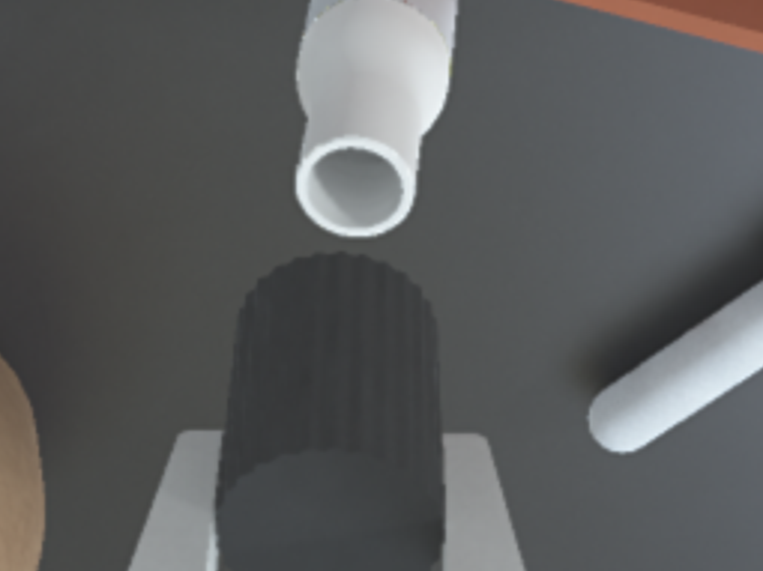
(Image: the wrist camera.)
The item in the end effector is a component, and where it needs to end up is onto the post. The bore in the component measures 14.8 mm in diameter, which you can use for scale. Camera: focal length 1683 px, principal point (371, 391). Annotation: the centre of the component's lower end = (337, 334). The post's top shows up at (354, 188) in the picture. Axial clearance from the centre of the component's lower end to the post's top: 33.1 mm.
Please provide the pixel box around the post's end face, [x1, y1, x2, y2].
[295, 138, 413, 237]
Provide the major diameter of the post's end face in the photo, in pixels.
119 px
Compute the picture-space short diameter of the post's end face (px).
99 px
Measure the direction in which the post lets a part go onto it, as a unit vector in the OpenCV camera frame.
[0.08, -0.65, 0.76]
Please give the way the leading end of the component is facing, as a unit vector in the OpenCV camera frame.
[0.01, -0.64, 0.77]
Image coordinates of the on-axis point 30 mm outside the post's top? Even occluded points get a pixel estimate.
(327, 357)
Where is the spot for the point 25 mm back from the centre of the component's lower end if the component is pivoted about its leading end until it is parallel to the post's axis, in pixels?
(308, 518)
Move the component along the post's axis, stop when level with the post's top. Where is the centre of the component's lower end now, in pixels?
(366, 147)
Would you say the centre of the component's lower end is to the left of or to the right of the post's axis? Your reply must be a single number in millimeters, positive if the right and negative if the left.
0.6
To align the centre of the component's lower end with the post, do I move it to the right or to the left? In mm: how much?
Left, 0.6 mm
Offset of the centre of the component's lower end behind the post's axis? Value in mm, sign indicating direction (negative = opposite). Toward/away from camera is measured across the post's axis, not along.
-5.7
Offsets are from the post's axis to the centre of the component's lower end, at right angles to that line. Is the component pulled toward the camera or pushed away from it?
pulled
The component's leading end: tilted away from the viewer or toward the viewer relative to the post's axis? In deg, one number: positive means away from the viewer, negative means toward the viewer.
1
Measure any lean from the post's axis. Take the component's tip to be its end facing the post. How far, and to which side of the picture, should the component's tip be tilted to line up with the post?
4° to the right
